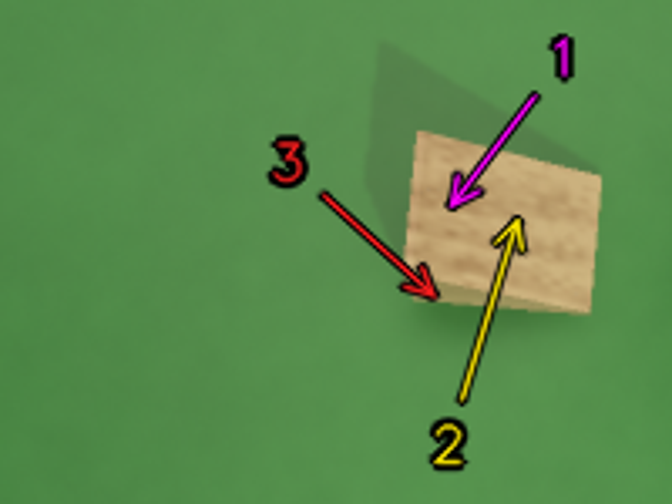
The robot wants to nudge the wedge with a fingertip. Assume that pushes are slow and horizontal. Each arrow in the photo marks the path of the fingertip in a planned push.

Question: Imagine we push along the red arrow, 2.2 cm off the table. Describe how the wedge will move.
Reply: It slides, and turns counterclockwise by about 30° (seen from above).
